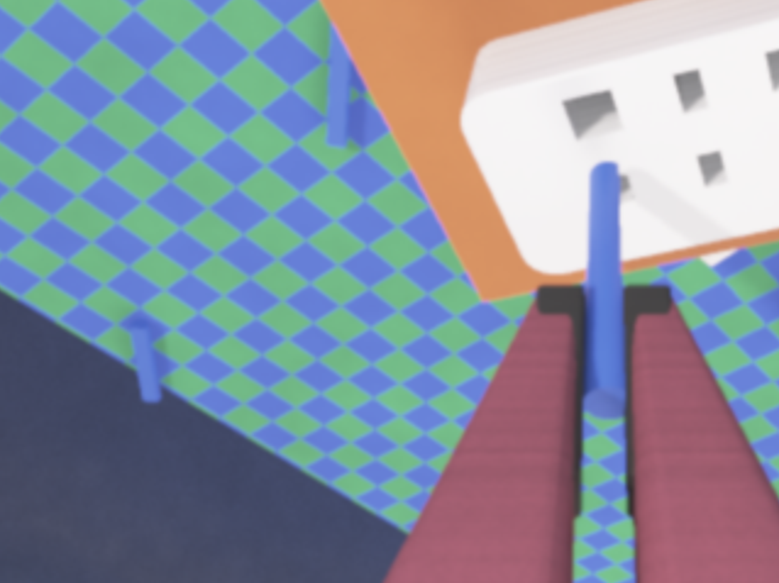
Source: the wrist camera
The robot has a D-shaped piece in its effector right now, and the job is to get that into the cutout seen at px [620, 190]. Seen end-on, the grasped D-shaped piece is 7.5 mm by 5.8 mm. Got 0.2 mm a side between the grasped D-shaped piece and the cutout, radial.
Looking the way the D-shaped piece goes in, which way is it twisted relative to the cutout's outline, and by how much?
Clockwise, 16°
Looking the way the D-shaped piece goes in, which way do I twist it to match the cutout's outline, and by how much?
Counterclockwise, 16°
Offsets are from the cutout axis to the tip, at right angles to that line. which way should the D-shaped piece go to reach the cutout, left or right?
right
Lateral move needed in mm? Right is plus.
2.4 mm
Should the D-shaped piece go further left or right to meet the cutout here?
right
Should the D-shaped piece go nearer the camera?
No
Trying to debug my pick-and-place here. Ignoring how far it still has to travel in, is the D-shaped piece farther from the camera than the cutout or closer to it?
Closer
